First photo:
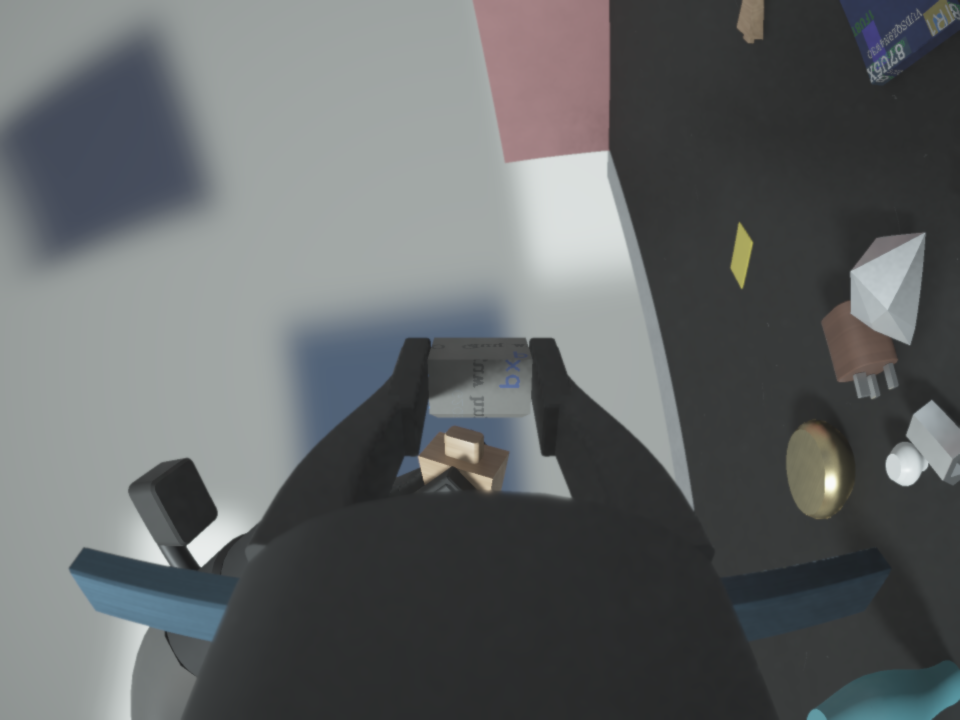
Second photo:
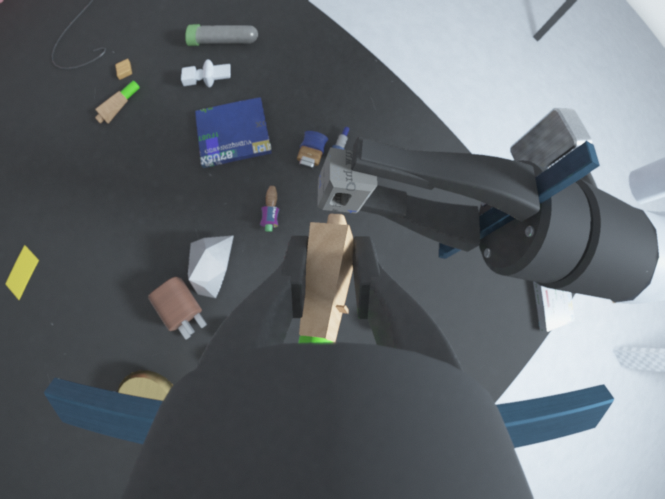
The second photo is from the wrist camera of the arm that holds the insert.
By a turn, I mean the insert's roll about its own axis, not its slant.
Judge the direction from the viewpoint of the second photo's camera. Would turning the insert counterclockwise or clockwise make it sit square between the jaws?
clockwise
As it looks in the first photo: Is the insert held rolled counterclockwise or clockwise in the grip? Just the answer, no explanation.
clockwise
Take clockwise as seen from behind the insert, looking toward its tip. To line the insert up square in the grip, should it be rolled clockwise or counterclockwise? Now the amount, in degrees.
clockwise, 10.9°
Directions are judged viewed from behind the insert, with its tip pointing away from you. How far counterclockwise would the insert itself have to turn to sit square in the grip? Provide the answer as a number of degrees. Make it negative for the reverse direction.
-10.9
